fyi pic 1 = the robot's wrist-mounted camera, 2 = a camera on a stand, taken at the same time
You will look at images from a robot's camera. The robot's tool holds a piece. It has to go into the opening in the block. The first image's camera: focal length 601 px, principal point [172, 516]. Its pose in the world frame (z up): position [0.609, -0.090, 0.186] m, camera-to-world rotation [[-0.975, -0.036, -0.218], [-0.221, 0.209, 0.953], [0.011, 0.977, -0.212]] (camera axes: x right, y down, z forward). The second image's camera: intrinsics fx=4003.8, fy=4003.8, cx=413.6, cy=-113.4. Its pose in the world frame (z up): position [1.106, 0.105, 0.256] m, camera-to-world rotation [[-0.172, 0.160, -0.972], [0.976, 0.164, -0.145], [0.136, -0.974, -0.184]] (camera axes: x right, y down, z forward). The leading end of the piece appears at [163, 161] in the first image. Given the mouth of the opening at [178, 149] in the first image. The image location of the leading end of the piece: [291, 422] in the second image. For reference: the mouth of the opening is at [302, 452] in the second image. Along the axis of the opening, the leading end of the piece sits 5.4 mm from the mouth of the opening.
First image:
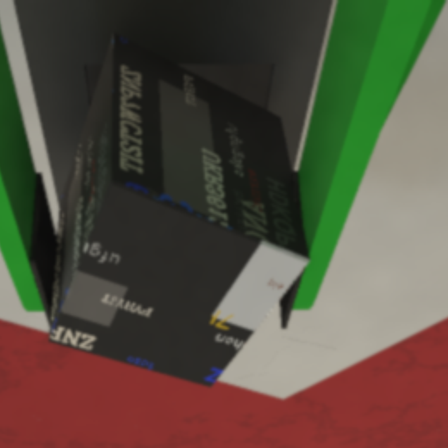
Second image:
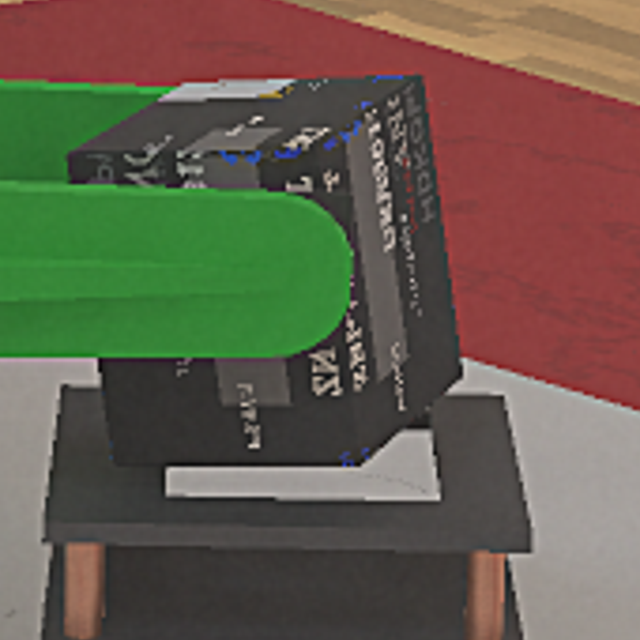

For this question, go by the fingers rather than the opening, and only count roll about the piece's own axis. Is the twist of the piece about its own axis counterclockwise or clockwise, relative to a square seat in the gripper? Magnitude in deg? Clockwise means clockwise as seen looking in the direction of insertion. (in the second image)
Clockwise, 24.7°
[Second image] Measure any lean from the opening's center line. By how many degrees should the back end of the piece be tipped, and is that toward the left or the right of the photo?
9.7°, toward the right.
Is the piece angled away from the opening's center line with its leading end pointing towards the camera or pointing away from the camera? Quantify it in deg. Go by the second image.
Towards, 1.1°
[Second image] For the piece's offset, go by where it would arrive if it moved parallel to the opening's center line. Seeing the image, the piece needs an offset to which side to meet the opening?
The right
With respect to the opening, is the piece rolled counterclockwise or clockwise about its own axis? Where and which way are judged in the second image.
Clockwise
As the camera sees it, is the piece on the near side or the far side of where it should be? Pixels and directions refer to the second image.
the near side
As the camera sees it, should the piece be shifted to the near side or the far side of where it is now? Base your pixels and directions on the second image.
the far side
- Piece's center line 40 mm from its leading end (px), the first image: [170, 289]
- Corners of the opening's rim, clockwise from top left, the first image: [84, 64], [274, 64], [250, 213], [104, 214]
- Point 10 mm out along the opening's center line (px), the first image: [178, 183]
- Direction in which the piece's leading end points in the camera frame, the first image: [-0.04, -0.89, 0.46]
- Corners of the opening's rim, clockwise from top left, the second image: [169, 406], [431, 412], [444, 501], [164, 495]
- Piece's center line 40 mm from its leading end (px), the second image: [251, 141]
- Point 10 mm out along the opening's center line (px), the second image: [305, 383]
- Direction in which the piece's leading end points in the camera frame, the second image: [0.13, 0.98, 0.17]
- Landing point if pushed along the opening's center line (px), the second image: [290, 459]
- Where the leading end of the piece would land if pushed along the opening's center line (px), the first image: [163, 142]
